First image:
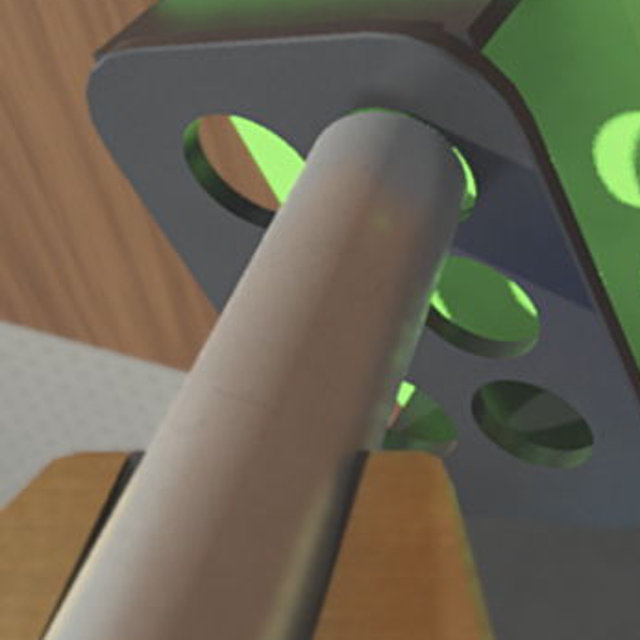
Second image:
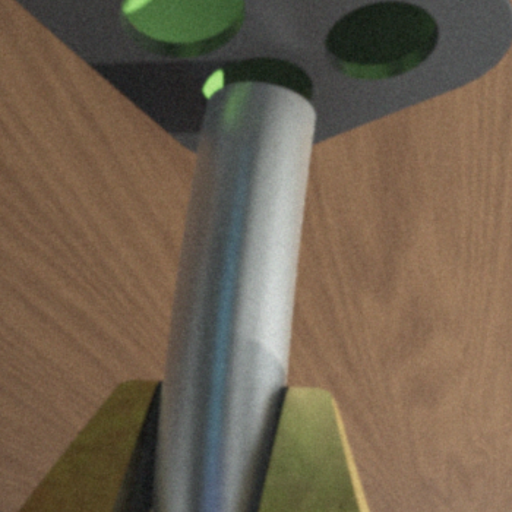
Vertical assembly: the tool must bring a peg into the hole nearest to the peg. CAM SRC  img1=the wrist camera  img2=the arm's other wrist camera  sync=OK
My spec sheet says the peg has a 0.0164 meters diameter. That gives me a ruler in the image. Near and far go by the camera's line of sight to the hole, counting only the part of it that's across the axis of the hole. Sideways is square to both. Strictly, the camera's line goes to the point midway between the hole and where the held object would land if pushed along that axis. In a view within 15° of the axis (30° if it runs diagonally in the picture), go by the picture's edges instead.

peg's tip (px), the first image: x=389, y=177
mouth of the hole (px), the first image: x=402, y=171
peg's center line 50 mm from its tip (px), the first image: x=222, y=557
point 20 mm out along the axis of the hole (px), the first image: x=304, y=298
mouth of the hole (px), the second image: x=257, y=94
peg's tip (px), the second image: x=261, y=111
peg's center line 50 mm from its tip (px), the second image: x=218, y=455
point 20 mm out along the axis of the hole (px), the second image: x=269, y=209
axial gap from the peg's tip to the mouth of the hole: 2.4 mm
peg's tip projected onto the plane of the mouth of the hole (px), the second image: x=259, y=98
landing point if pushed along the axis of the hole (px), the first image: x=400, y=164
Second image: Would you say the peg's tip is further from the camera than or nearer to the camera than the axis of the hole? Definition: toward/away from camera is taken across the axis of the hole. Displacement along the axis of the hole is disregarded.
further
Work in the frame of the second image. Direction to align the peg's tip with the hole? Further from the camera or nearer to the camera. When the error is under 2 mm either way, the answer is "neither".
neither
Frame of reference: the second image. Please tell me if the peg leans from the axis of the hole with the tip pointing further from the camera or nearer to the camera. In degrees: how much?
nearer, 9°
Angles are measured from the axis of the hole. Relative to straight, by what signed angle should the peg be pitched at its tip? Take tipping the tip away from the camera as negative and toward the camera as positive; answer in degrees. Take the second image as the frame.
-9°
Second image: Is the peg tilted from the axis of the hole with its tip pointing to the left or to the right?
right
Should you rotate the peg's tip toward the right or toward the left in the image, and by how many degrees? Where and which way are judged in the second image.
Toward the left, 13°
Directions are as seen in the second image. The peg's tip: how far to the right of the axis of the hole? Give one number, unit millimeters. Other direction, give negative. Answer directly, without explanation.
+0.2
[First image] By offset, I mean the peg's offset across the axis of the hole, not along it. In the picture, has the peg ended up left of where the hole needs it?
Yes
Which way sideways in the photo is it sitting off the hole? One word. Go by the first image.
left
